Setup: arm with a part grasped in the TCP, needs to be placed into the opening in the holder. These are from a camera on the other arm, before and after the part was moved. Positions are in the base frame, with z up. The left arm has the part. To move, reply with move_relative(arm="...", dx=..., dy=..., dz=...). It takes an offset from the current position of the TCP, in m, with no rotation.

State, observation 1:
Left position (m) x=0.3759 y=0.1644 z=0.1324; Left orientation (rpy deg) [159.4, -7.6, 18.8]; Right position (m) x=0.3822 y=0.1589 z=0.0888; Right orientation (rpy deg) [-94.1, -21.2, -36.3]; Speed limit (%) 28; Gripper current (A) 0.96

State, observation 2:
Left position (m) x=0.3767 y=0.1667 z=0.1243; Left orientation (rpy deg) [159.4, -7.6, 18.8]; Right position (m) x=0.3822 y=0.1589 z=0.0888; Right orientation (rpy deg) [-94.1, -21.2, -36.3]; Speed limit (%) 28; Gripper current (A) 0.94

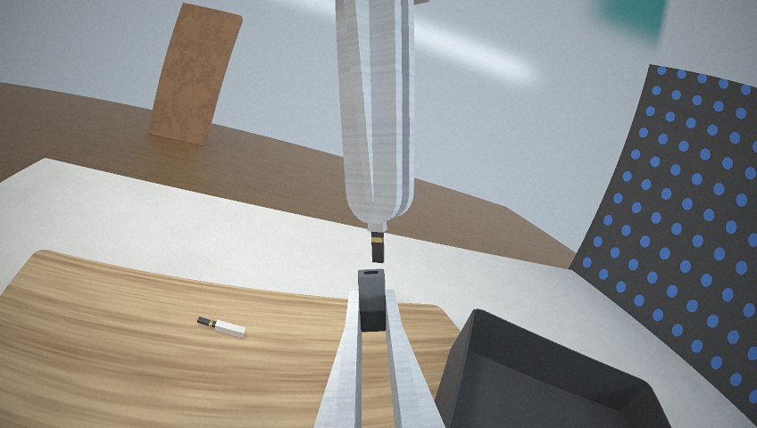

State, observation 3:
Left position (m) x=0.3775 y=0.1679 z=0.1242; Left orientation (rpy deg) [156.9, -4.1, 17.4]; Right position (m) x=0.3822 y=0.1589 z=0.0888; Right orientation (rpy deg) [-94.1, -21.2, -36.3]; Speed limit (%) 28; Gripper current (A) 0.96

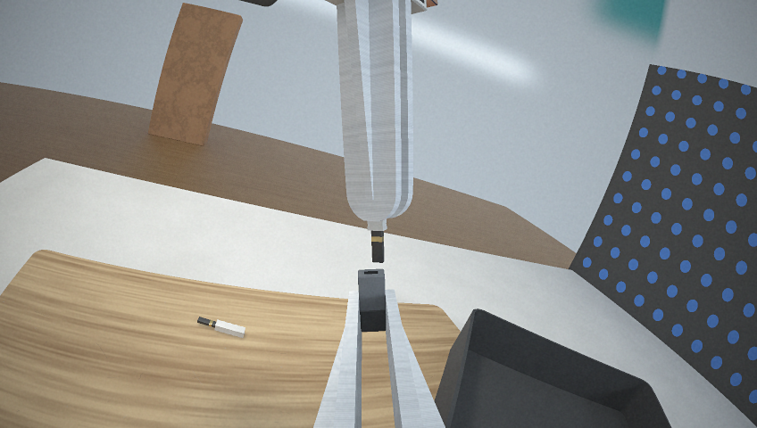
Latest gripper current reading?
0.96 A
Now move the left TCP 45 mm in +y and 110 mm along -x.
move_relative(arm="left", dx=-0.1100, dy=0.0450, dz=0.0000)
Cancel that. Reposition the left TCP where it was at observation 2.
move_relative(arm="left", dx=-0.0008, dy=-0.0012, dz=0.0001)
